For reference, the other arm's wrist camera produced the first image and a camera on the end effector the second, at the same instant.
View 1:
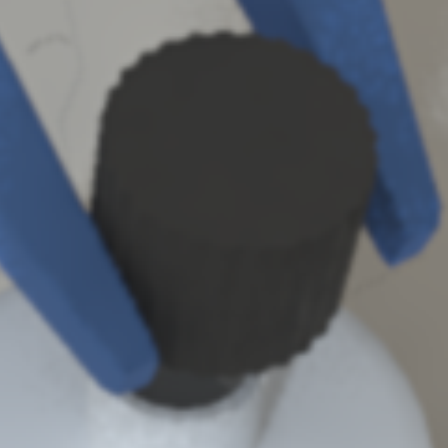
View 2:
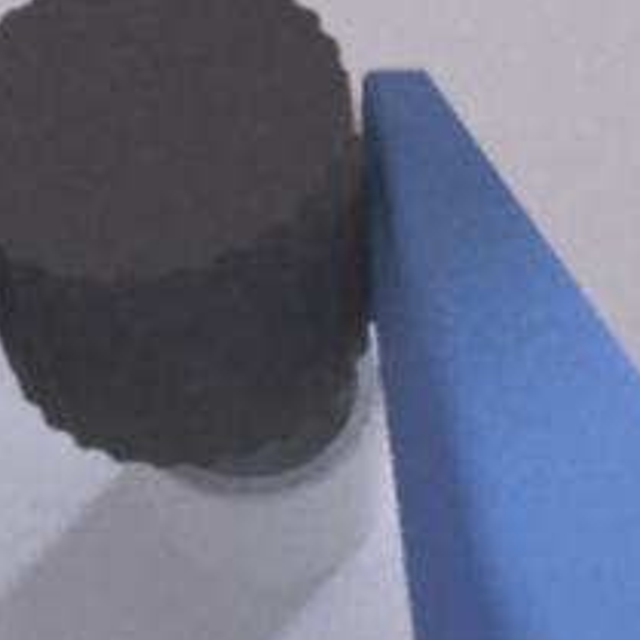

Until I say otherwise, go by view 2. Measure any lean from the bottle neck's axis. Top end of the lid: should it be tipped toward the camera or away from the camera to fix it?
toward
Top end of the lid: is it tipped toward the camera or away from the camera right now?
away
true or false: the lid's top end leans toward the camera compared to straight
false
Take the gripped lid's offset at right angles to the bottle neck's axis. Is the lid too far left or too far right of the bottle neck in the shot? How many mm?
Left, 2.5 mm
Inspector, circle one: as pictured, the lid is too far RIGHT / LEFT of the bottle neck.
Left
